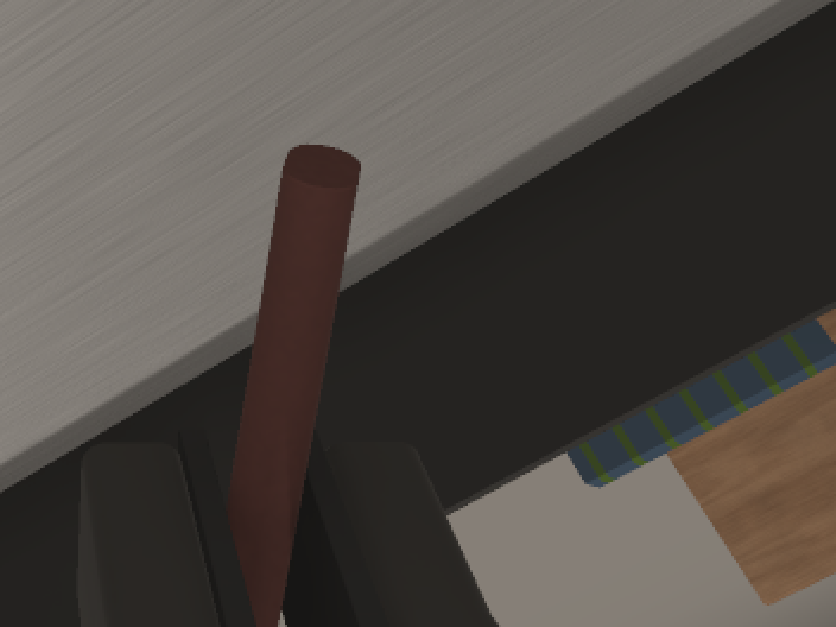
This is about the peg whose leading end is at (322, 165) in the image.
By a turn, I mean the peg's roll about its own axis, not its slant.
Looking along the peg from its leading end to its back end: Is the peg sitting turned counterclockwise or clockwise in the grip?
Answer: Clockwise
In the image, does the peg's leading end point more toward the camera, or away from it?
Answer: Toward
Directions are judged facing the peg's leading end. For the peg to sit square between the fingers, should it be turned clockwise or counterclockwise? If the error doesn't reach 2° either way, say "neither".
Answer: Counterclockwise
